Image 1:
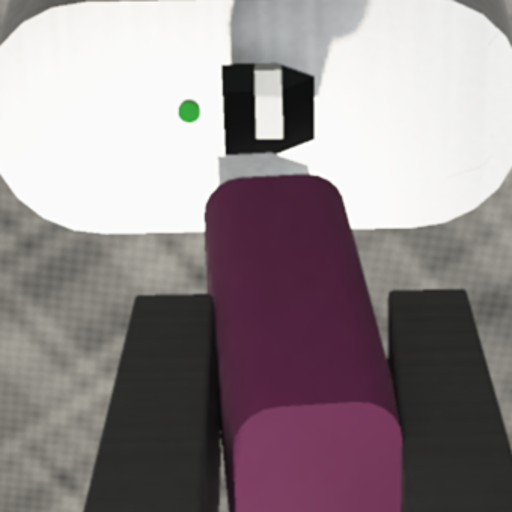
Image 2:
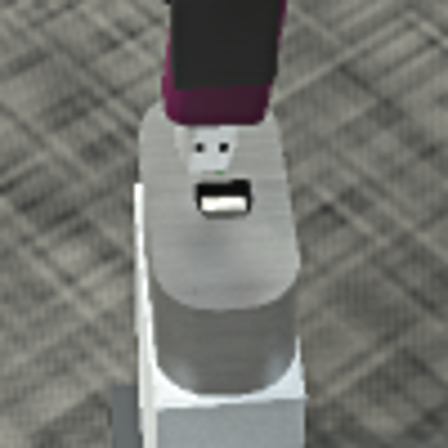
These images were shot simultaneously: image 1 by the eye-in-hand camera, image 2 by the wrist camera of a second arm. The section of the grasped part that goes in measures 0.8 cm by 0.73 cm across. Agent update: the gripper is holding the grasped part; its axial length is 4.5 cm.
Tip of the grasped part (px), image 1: (263, 197)
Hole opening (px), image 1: (268, 109)
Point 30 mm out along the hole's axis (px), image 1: (267, 301)
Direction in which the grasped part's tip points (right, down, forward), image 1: [-0.09, -0.51, 0.86]
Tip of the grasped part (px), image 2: (205, 153)
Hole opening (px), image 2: (224, 199)
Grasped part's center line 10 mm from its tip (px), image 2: (212, 109)
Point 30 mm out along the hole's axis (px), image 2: (226, 56)
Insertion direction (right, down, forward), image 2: [-0.05, 0.73, 0.68]
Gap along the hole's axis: 10 mm
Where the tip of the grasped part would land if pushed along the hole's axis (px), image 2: (205, 199)
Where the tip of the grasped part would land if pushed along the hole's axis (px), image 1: (264, 139)
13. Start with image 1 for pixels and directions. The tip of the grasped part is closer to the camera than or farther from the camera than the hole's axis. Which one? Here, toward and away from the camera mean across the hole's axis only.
Farther
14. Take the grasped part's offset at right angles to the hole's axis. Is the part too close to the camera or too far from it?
Too far
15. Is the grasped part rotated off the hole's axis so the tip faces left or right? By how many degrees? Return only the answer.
4.5° left
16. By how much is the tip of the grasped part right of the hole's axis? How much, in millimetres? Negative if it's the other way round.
0
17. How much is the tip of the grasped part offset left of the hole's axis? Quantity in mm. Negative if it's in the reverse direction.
0
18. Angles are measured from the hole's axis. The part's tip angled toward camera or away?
away
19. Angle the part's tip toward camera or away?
toward
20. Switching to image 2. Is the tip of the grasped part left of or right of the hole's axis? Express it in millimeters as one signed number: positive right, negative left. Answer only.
-3
